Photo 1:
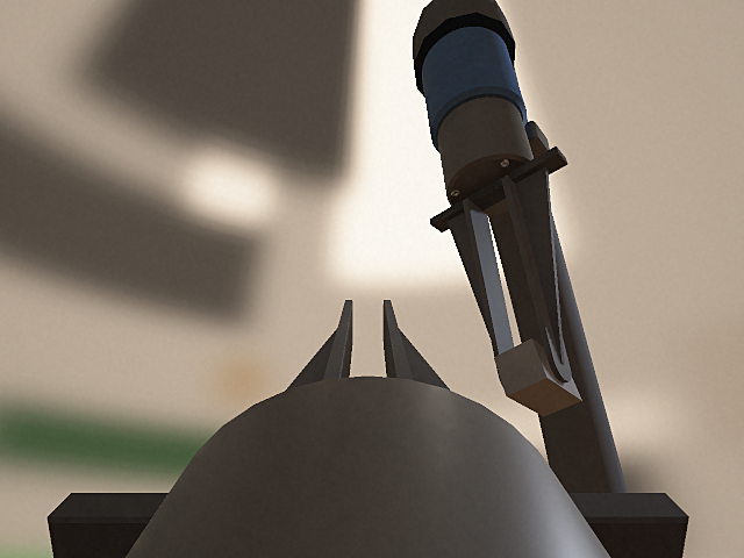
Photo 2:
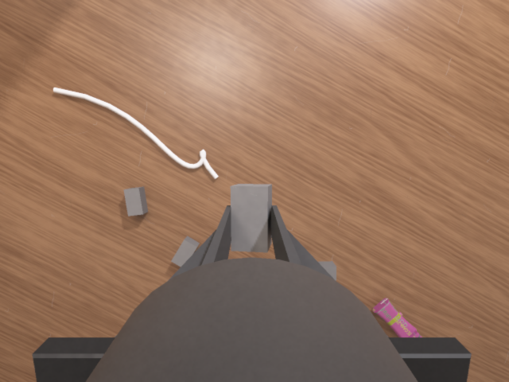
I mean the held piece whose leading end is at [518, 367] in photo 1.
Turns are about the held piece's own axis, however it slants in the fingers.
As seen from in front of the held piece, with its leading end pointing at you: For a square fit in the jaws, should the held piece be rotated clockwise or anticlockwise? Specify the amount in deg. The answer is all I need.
Clockwise, 10 deg

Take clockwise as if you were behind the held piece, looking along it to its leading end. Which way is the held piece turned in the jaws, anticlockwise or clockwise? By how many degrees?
Clockwise, 10 deg
